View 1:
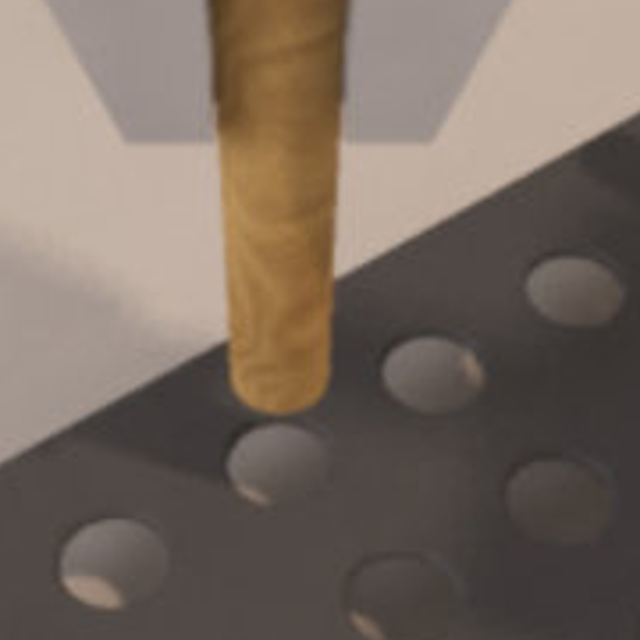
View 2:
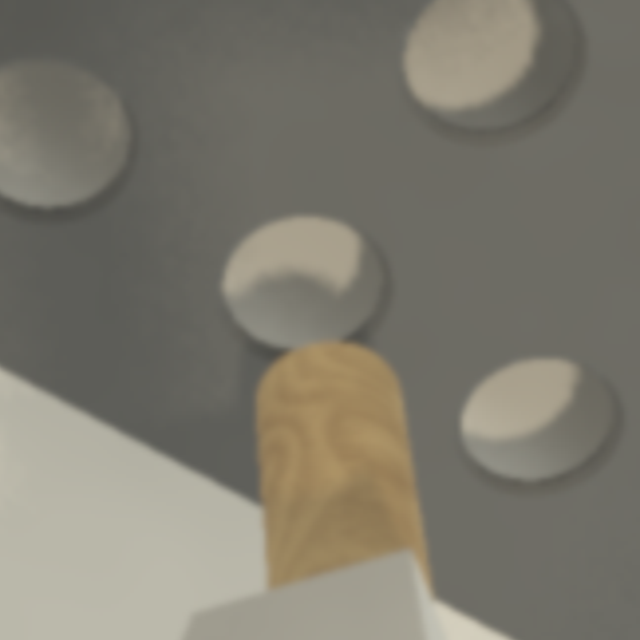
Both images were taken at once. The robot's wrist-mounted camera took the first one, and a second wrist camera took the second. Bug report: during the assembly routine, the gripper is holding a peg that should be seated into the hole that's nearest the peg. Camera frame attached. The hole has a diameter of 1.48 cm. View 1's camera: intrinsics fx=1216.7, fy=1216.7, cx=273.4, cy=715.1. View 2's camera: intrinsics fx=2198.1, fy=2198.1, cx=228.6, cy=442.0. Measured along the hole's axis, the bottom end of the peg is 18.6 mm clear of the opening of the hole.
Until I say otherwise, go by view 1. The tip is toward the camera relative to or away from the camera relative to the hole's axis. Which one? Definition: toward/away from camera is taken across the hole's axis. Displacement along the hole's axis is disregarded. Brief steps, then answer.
View 1: tip at (279, 374), hole at (279, 459)
View 2: tip at (328, 402), hole at (303, 291)
Let g be the gap along the axis, d the offset away from view 1's camera, and s the offset to the right in view 1
s ≈ 0.0 mm
In view 1 it looks 10.4 mm out along the axis: 0.61 g + 0.79 d = 10.4
In view 2 it looks 1.1 mm across the axis (right is positive): -0.97 d - 0.23 s = 1.1
Solving: g = 18.5 mm, d = -1.1 mm
Final answer: toward
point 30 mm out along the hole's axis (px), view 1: (279, 302)
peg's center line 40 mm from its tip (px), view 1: (279, 92)
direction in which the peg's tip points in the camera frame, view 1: [0.01, 0.43, 0.90]
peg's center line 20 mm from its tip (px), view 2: (344, 549)
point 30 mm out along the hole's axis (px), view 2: (324, 486)
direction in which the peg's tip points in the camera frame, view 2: [-0.02, -0.58, 0.81]
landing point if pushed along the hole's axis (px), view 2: (315, 288)
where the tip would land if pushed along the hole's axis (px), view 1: (279, 465)
